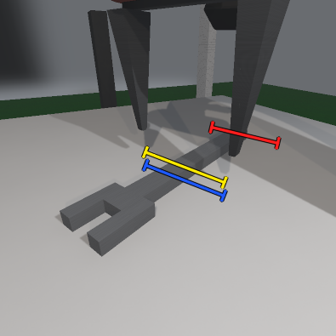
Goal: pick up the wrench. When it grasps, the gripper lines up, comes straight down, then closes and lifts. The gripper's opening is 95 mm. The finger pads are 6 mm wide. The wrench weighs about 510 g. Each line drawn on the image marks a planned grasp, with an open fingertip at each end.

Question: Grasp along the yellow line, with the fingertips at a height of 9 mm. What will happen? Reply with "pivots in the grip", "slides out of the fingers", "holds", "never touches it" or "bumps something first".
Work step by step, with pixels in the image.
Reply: Open fingertips: (145, 152) and (224, 182)
Way in: clear.
The fingers overlap it by 3 mm from their tips.
Width at the pads: 19 mm
Once gripped, the pads press on it head-on.
Weight: about 510 g
Center of mass: (183, 168), 3 mm horizontally from the middle of where it's gripped
The pads can hold that.
Answer: holds
